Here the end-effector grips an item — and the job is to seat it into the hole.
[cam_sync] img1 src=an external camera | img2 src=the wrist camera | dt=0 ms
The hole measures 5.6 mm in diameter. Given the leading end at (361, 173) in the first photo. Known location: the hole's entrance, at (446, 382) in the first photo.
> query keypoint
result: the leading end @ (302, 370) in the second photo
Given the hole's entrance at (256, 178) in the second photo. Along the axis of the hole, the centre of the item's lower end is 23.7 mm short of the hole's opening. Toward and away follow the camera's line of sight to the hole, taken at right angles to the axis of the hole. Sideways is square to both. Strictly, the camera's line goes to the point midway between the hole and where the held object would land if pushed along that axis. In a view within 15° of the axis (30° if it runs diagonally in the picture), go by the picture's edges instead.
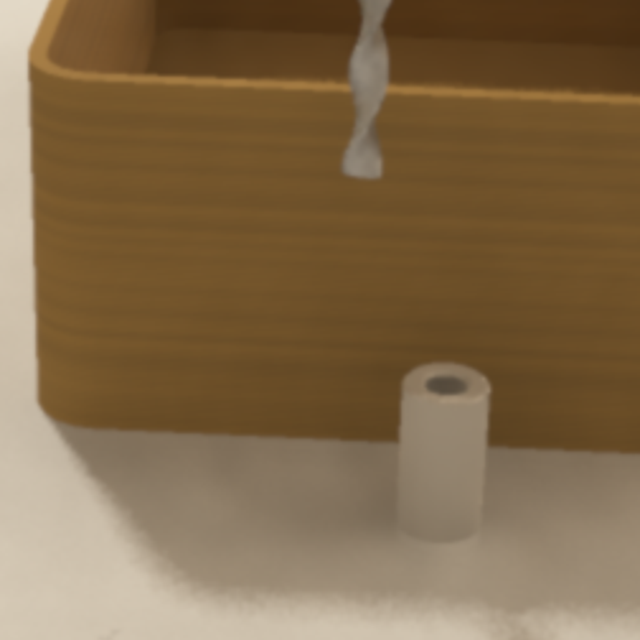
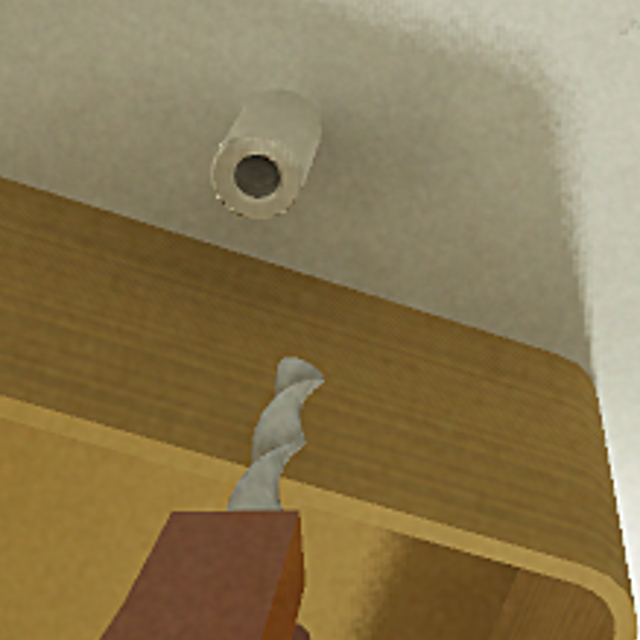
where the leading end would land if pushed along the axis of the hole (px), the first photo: (354, 339)
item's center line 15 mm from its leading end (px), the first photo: (369, 61)
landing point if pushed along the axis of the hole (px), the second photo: (325, 283)
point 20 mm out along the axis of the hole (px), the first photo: (454, 240)
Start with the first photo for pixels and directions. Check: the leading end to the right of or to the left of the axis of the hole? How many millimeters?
12.0 mm left
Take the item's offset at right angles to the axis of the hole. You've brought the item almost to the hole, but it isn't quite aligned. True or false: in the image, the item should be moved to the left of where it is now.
False
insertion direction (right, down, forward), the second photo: [-0.04, -0.36, 0.93]
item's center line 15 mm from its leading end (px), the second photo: (278, 442)
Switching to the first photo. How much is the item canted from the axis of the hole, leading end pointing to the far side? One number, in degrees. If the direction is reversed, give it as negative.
-1
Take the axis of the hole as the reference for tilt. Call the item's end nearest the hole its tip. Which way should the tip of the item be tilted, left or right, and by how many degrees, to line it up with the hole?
Right, 2 degrees
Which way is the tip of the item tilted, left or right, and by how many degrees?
Left, 2 degrees
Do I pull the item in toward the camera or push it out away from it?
Pull it in toward the camera, 10.3 mm.
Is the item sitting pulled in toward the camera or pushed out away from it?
Pushed out away from the camera, 10.3 mm.
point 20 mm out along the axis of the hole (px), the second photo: (227, 238)
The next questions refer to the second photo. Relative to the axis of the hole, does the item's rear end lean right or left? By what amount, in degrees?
2° left
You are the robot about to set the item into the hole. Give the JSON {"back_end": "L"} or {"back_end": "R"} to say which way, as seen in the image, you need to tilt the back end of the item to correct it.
{"back_end": "R"}
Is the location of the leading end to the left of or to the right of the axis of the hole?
right
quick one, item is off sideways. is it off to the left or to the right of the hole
to the right
